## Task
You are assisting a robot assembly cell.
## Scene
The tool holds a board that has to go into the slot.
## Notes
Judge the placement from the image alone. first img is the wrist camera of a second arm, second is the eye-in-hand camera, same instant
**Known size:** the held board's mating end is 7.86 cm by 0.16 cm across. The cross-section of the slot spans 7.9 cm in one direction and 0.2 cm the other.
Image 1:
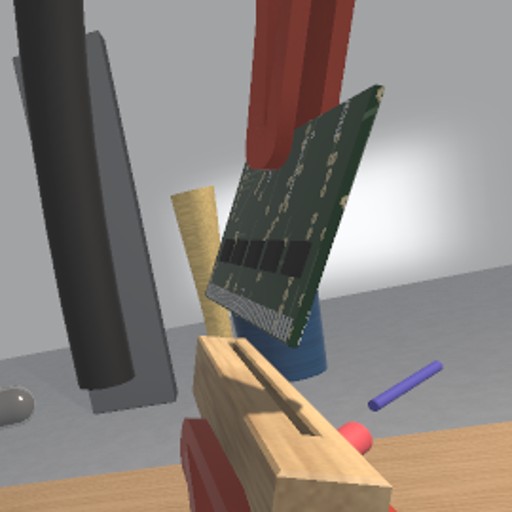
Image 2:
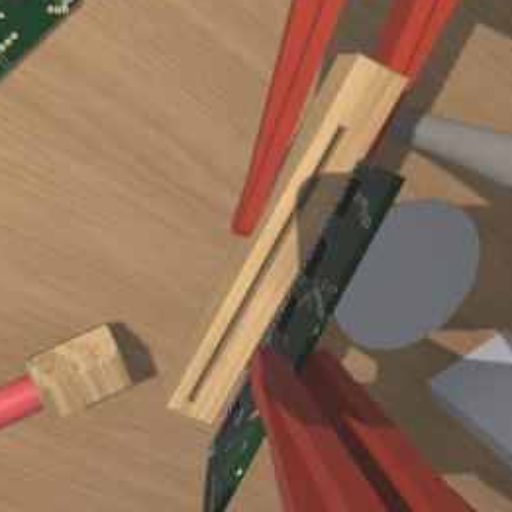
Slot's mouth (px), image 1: [258, 373]
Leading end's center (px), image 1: [237, 314]
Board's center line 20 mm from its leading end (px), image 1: [267, 220]
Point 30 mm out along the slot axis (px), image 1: [275, 224]
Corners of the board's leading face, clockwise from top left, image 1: [205, 296], [211, 298], [294, 347], [283, 344]
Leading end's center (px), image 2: [281, 313]
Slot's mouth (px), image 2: [263, 273]
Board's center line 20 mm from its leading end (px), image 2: [287, 342]
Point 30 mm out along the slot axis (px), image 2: [295, 318]
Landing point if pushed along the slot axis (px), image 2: [270, 297]
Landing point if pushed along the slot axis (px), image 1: [231, 366]

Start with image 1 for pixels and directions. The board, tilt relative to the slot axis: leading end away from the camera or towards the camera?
Towards

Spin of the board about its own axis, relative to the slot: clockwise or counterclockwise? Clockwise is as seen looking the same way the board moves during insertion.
Counterclockwise

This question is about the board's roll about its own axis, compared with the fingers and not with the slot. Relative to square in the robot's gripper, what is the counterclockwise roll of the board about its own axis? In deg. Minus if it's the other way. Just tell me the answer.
-21

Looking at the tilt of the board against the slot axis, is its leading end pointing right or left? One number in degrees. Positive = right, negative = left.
-11

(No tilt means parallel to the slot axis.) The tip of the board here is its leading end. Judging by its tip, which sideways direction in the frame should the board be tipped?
Right

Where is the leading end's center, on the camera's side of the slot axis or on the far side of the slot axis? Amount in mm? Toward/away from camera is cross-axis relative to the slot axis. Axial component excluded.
4 mm to the far side

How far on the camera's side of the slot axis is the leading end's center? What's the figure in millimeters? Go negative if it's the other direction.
-4

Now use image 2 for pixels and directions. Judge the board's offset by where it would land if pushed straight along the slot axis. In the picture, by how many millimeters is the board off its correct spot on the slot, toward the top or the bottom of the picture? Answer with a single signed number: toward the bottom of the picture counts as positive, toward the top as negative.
+6 mm

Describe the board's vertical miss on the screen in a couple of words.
Too far down

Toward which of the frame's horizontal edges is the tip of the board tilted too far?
Toward the bottom edge
